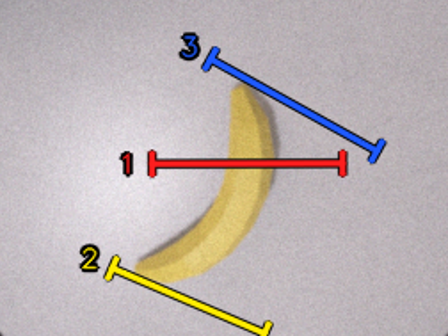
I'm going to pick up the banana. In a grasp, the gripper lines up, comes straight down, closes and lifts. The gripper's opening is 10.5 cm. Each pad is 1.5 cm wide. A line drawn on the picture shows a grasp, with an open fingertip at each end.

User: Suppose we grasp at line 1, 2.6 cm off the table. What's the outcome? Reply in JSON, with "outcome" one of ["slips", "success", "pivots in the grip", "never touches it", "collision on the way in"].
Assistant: {"outcome": "never touches it"}
